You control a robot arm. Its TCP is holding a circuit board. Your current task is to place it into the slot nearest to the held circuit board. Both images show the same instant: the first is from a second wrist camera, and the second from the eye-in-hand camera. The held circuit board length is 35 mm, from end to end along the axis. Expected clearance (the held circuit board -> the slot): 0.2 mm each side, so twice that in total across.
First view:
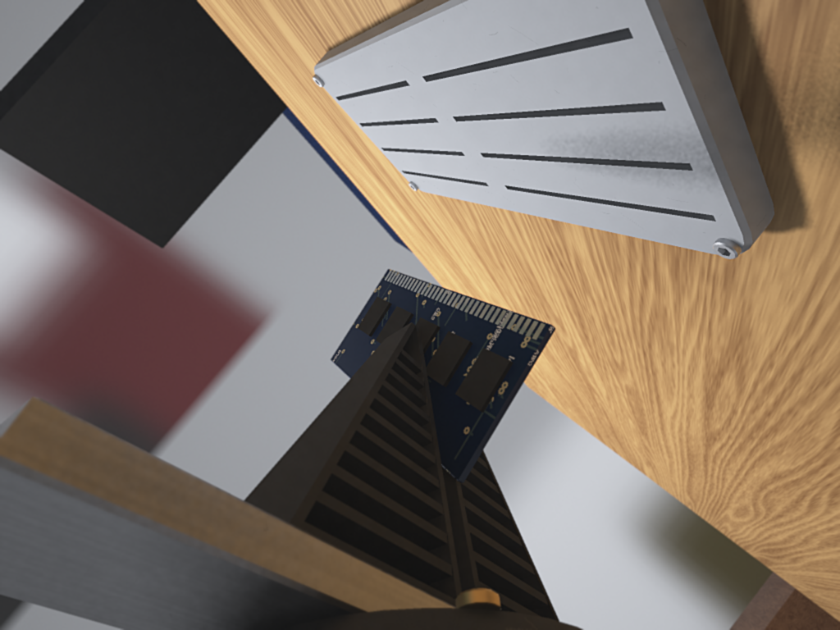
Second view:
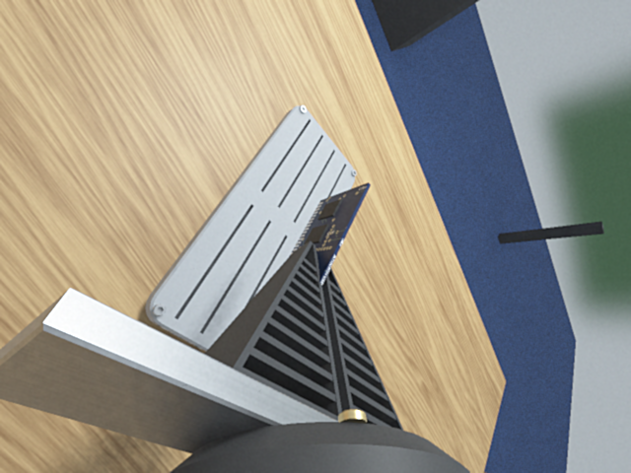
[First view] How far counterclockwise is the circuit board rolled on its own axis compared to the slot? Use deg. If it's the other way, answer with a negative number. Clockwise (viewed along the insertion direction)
+1
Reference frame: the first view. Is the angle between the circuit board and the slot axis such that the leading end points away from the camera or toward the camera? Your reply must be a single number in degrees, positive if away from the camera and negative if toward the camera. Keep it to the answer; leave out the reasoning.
+1
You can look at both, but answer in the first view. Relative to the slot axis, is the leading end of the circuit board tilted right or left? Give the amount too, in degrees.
8° left
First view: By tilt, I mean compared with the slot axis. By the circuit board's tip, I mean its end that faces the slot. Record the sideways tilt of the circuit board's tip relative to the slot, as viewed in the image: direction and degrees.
Left, 8°
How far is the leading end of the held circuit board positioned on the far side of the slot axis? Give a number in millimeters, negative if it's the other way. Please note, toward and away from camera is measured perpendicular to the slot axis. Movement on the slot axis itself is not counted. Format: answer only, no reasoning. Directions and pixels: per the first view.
+1.7
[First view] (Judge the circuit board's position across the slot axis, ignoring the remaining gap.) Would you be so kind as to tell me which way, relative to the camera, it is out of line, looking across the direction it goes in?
Away from the camera
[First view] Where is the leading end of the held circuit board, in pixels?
(451, 290)
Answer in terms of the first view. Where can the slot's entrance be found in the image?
(560, 159)
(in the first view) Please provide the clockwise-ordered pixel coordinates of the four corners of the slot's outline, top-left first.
(481, 152), (684, 163), (687, 170), (485, 157)
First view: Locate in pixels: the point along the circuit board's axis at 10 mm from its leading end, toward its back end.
(431, 323)
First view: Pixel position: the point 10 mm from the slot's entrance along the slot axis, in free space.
(536, 188)
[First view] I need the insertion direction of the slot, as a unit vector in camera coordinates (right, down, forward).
[0.64, -0.77, 0.05]
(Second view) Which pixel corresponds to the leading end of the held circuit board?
(286, 263)
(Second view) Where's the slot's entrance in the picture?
(239, 271)
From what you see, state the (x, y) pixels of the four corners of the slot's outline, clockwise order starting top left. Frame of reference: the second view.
(268, 221), (270, 223), (204, 331), (201, 330)
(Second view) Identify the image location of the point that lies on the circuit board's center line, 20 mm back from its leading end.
(311, 260)
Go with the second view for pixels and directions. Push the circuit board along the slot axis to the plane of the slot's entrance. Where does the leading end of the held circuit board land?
(239, 268)
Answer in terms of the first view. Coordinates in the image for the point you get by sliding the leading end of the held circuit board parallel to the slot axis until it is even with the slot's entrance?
(558, 162)
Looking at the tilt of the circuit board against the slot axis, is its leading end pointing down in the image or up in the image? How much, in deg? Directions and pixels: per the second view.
0°
